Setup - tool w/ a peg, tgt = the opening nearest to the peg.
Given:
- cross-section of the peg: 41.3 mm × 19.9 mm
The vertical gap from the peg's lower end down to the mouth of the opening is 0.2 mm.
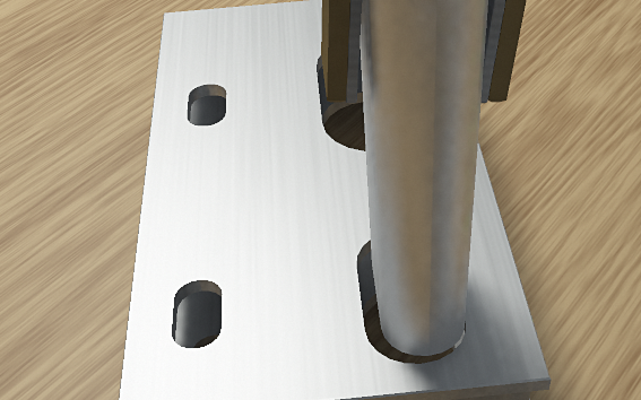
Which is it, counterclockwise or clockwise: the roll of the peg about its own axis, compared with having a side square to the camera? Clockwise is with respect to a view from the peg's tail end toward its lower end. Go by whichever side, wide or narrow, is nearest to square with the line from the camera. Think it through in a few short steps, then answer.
Across its lower end, its midline runs from [381, 297] to [451, 290]
Square to the camera, that would run from [381, 294] to [451, 294]
So it's rolled about 8° counterclockwise
Final answer: Counterclockwise

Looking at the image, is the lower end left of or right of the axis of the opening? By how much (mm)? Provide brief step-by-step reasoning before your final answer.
Lower end at [416, 294], opening at [409, 291]
Gap along the axis ≈ 0.2 mm
Pushed straight in, it lands at [416, 294]
Its miss has a component of 7.3 px right
Scale that way ≈ 4.03 px/mm
Offset = 7.3 / 4.03 = 1.8 mm
Final answer: 1.8 mm right

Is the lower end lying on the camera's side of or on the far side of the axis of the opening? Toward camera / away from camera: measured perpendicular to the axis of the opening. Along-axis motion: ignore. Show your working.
Lower end at [416, 294], opening at [409, 291]
Gap along the axis ≈ 0.2 mm
Pushed straight in, it lands at [416, 294]
Its miss has a component of 2.9 px towards the camera
Scale that way ≈ 2.94 px/mm
Offset = 2.9 / 2.94 = 1.0 mm
Final answer: Camera's side

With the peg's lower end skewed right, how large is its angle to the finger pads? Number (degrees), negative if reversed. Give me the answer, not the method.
6

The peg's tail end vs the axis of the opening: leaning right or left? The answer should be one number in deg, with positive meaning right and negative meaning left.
0
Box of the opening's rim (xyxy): [356, 229, 465, 363]
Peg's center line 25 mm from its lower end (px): [416, 218]
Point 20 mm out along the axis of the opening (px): [408, 232]
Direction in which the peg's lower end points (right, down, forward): [0.04, 0.64, 0.77]
